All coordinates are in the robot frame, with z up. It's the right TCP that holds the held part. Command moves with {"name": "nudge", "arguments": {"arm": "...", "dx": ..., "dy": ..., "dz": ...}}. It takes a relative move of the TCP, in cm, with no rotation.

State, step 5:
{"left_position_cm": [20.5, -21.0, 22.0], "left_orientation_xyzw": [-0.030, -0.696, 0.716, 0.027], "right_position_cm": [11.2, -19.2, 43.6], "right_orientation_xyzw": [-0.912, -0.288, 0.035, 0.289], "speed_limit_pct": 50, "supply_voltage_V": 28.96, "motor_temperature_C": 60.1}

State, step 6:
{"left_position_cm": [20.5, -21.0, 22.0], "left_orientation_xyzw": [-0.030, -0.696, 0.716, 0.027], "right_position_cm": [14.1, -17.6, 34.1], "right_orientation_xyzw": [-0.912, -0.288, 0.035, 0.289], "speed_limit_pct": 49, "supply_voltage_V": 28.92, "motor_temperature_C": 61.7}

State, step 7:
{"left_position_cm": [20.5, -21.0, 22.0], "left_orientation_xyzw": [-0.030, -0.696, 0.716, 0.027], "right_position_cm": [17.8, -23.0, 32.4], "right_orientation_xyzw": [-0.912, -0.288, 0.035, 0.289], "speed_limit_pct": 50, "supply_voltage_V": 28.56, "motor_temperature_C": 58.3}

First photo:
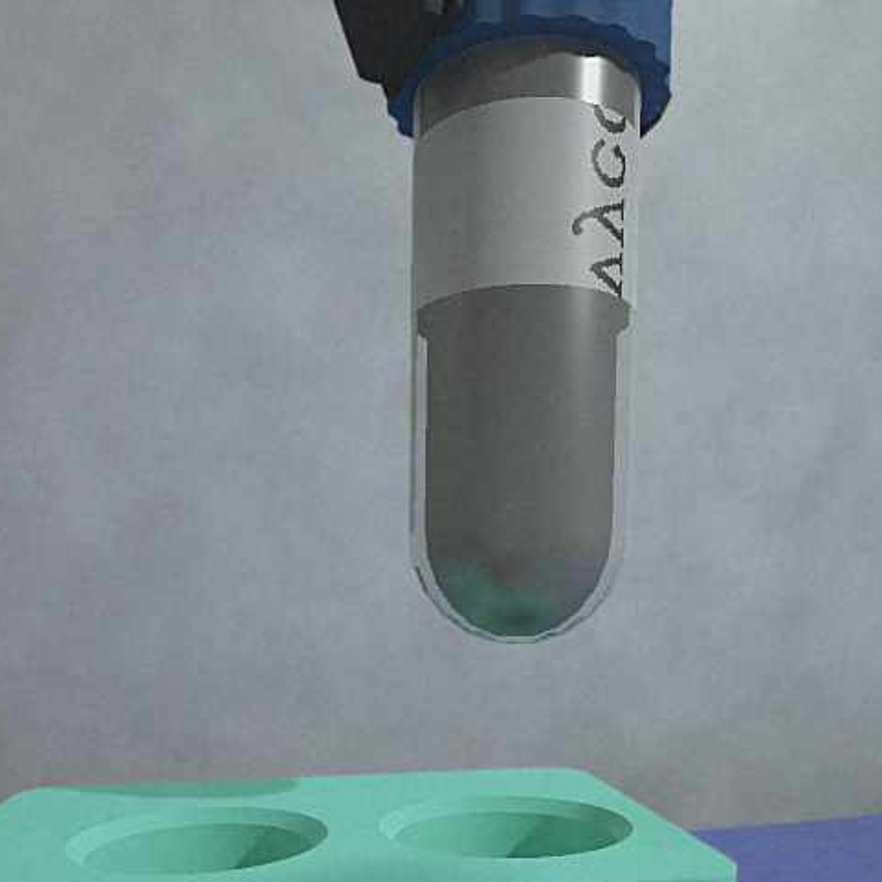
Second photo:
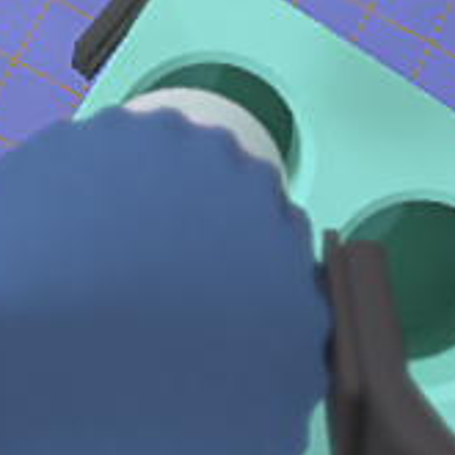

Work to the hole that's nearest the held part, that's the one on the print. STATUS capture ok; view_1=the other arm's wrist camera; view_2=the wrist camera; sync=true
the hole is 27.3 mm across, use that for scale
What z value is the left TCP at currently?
22.0 cm
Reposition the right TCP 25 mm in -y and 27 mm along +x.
{"name": "nudge", "arguments": {"arm": "right", "dx": 2.7, "dy": -2.5, "dz": 0.0}}
